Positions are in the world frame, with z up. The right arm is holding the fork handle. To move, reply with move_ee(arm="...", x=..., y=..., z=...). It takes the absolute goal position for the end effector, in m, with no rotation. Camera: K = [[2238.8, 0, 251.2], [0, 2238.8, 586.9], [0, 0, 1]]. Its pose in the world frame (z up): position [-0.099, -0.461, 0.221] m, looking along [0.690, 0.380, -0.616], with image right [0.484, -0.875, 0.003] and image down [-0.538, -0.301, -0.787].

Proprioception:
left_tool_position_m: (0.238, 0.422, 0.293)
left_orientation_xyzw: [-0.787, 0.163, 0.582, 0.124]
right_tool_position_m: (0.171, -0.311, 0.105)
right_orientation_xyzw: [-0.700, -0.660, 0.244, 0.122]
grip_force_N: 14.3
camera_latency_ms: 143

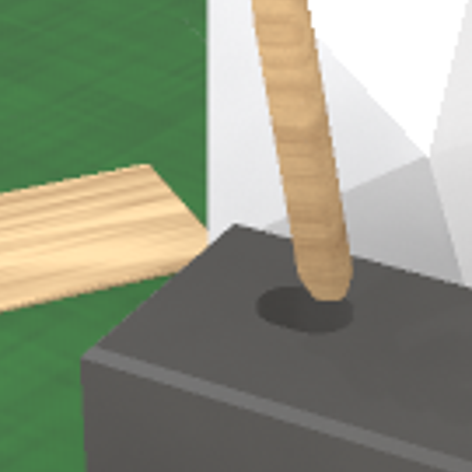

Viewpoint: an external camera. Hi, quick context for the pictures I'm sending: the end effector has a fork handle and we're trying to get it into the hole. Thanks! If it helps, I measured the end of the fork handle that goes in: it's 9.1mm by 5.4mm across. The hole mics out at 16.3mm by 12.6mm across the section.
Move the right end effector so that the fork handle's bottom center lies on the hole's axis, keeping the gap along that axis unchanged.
move_ee(arm="right", x=0.166, y=-0.309, z=0.105)

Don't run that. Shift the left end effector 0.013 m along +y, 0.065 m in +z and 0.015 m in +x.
move_ee(arm="left", x=0.253, y=0.435, z=0.358)
